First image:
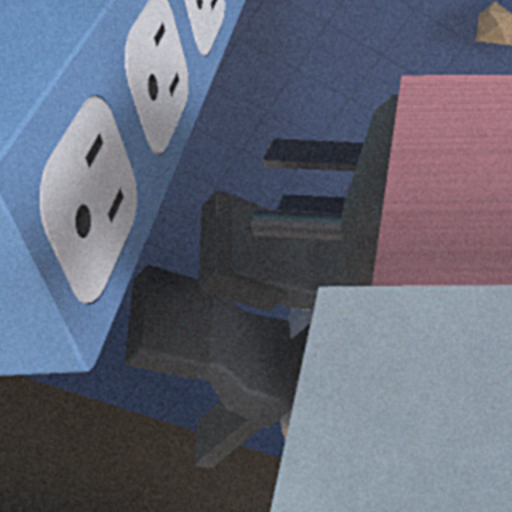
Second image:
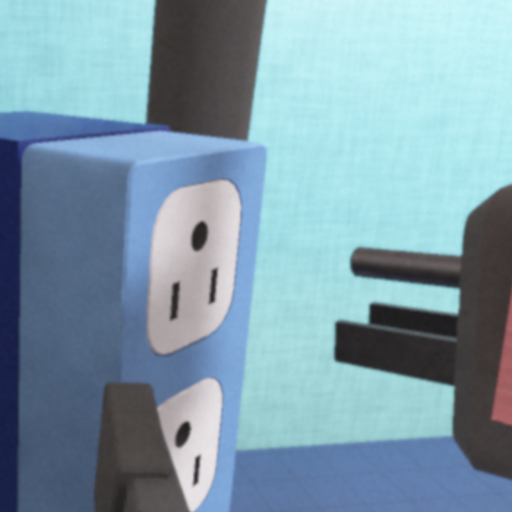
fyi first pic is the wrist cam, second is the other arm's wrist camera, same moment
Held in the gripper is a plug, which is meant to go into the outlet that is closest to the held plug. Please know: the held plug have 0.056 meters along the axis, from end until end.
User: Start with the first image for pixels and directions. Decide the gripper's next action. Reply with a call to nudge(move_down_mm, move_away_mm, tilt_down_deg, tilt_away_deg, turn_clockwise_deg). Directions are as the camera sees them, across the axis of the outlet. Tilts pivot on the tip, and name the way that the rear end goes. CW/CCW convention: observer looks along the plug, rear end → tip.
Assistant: nudge(-1.5, 1.1, -5, 5, -1)
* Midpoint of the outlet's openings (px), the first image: (95, 197)
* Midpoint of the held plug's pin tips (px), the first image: (263, 200)
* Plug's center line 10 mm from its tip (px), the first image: (321, 202)
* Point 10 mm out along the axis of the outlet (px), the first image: (154, 195)
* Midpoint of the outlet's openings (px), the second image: (197, 267)
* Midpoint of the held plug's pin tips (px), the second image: (353, 298)
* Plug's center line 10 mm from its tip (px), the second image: (422, 308)
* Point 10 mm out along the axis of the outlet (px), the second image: (245, 280)
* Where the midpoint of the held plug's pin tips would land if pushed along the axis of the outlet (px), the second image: (196, 258)
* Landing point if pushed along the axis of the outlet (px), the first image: (92, 206)
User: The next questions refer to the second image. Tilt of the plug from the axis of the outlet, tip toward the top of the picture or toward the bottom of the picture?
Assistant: Down
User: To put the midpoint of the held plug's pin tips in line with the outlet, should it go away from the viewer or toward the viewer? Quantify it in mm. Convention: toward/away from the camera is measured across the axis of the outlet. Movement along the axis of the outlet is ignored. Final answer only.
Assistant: Away, 1 mm
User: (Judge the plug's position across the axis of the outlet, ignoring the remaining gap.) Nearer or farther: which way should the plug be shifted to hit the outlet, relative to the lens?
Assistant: Farther
